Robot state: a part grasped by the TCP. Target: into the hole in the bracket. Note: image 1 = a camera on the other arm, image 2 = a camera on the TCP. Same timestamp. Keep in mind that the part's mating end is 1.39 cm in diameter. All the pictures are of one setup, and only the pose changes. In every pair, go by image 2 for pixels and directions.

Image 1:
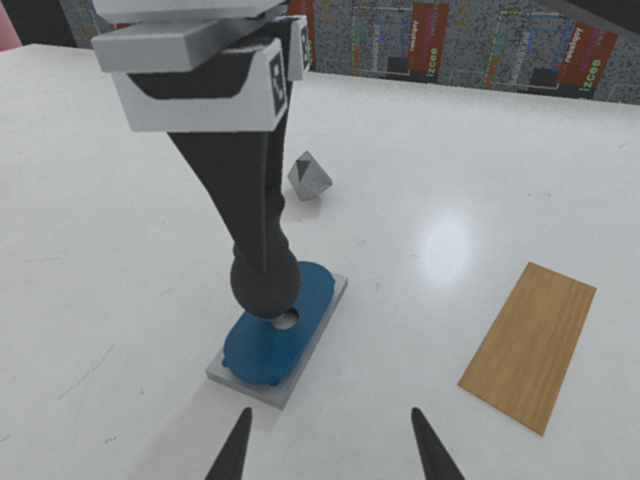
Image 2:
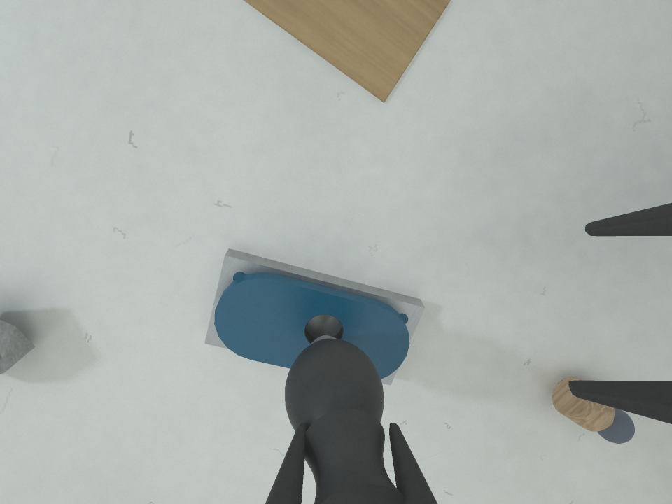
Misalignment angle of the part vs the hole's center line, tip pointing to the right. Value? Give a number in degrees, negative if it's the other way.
-5

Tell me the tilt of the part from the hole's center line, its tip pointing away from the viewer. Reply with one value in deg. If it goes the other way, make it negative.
+2

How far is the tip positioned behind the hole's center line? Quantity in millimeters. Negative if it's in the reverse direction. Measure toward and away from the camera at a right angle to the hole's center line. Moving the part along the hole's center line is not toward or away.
+5.6

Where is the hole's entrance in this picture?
[324, 331]

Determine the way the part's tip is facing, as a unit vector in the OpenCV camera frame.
[-0.14, -0.32, 0.94]

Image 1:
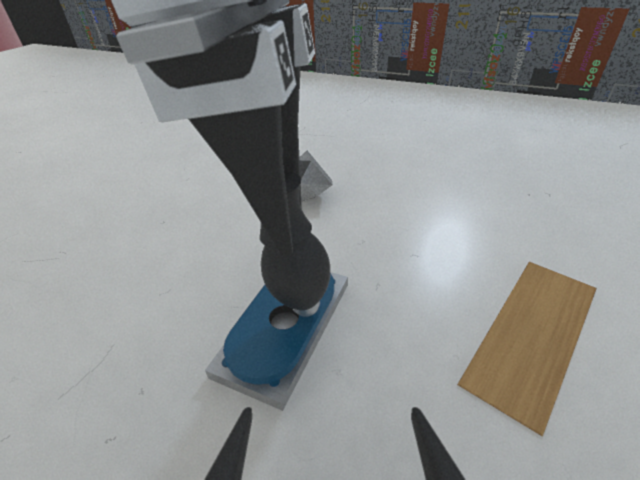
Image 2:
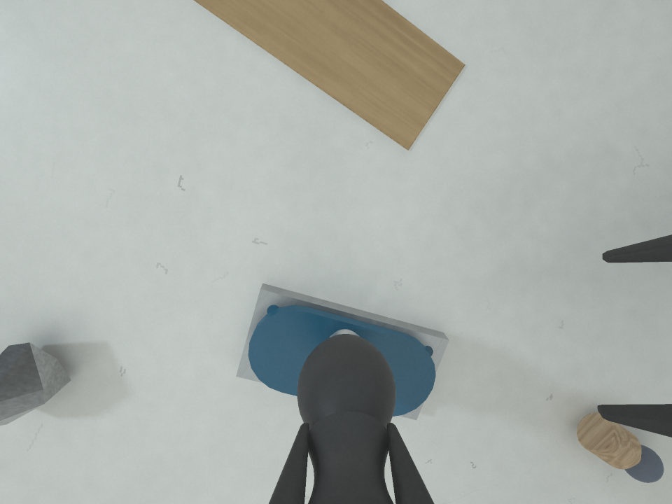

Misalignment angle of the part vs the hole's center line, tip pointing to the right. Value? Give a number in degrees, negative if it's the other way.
+4

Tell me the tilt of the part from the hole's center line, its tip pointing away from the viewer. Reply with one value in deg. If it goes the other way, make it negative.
-8

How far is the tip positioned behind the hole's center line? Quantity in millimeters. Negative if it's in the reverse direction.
-11.7

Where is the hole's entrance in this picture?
[353, 363]

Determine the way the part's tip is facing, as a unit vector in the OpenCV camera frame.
[0.00, -0.38, 0.92]

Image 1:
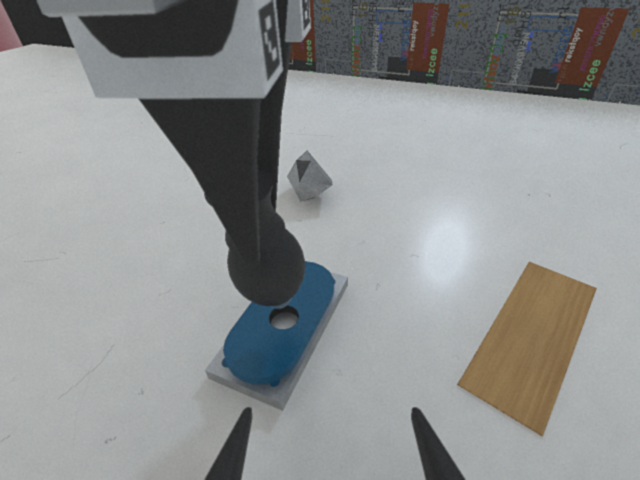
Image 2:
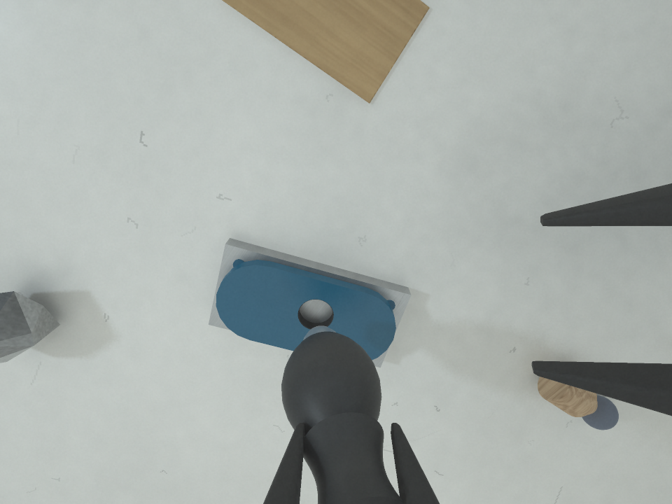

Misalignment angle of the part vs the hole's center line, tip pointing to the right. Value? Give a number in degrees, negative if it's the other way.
-10

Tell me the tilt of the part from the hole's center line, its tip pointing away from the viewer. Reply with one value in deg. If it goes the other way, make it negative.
-2

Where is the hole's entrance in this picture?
[315, 315]

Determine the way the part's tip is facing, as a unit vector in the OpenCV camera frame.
[-0.17, -0.42, 0.89]
